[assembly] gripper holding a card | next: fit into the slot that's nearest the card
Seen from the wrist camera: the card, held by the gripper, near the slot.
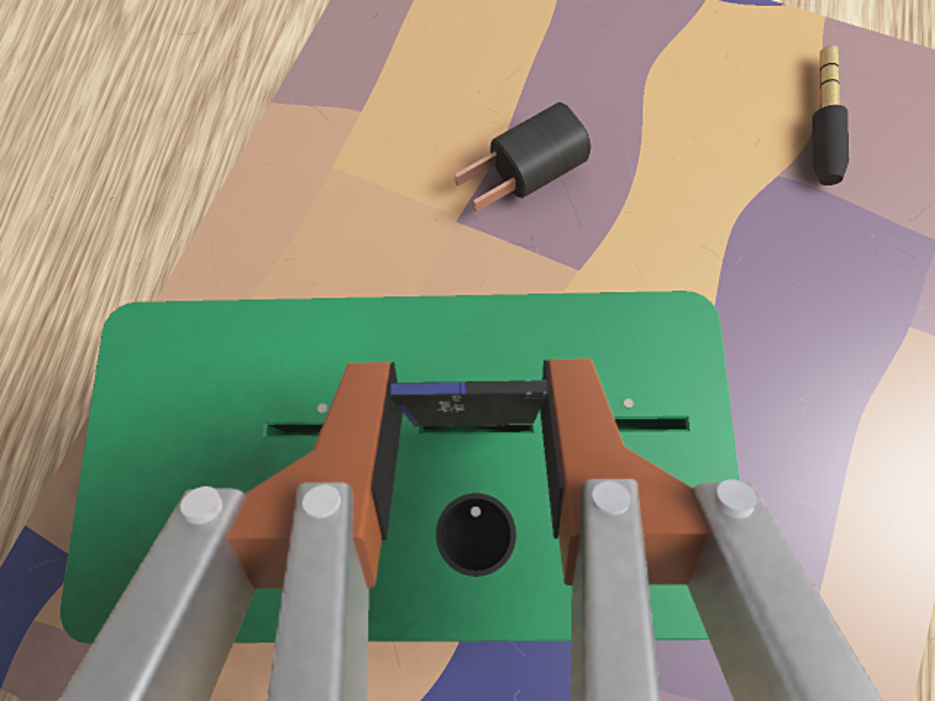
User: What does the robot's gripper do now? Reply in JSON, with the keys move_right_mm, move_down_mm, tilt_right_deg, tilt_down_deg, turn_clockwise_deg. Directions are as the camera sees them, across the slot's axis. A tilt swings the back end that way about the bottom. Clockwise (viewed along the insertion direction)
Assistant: {"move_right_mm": 0.0, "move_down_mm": 0.0, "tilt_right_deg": 0, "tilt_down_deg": 0, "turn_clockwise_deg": 0}
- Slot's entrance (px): (474, 426)
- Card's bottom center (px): (473, 420)
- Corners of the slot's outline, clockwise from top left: (418, 422), (530, 420), (531, 431), (418, 433)
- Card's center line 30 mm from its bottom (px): (468, 390)
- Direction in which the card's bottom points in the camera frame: [0.03, 0.25, 0.97]
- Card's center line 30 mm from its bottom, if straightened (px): (468, 390)
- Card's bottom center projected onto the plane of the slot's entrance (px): (474, 426)
